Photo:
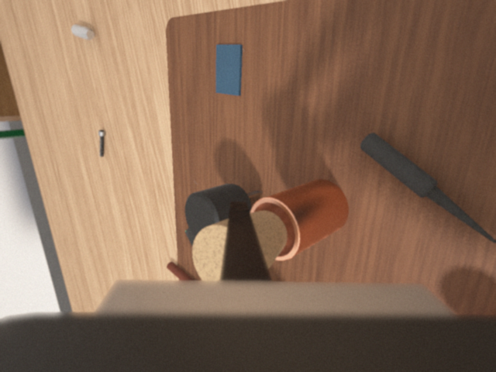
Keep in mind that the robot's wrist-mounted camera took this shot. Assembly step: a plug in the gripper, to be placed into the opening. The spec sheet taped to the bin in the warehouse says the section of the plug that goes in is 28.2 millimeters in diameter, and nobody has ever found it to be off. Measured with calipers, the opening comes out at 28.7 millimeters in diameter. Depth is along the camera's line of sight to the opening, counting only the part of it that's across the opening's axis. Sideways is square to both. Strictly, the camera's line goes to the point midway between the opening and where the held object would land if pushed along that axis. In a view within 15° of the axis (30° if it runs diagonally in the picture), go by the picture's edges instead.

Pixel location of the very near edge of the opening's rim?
(291, 220)
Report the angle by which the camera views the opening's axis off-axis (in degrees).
46
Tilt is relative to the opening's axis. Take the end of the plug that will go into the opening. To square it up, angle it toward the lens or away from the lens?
Toward the lens
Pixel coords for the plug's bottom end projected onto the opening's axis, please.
(266, 232)
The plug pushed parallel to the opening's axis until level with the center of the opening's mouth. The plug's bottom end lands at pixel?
(272, 229)
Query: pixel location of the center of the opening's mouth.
(272, 229)
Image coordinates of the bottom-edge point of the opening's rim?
(284, 256)
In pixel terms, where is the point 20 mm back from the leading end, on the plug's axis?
(245, 246)
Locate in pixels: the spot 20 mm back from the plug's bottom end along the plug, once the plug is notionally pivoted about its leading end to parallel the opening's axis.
(237, 246)
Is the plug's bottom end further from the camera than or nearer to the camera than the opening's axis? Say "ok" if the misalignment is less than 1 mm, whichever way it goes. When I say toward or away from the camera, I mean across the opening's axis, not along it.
ok
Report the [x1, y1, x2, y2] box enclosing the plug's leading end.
[246, 210, 287, 254]
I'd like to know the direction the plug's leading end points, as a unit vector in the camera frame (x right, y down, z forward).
[0.49, -0.19, 0.85]
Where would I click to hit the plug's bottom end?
(266, 232)
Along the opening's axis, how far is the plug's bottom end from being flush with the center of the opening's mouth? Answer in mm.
4.8 mm
